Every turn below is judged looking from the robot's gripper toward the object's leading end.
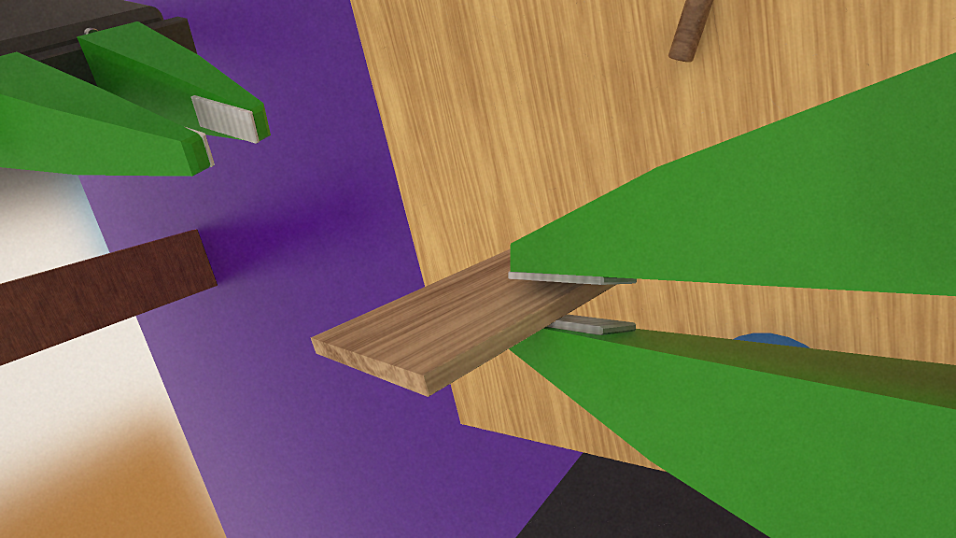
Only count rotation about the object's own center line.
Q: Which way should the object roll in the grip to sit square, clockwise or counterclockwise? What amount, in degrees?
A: 19° clockwise
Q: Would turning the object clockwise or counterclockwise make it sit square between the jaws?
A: clockwise
